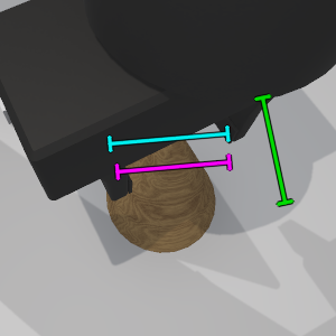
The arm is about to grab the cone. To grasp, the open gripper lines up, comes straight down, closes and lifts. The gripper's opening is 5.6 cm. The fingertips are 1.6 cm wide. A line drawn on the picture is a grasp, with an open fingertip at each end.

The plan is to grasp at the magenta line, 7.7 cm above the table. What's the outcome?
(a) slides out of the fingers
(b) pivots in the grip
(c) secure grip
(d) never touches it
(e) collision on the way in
c
